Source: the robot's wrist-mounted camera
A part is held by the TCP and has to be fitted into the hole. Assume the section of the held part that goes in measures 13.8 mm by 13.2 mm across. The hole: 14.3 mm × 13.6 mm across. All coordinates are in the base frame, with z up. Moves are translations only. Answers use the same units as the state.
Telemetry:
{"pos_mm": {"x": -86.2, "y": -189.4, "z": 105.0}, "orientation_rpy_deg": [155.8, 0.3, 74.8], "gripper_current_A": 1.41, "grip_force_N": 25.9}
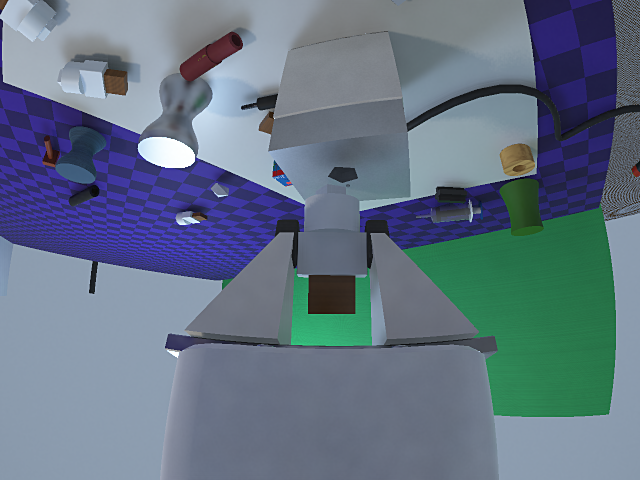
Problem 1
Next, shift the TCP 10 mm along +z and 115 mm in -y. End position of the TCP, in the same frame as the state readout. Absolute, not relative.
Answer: {"x": -86.2, "y": -304.4, "z": 115.0}
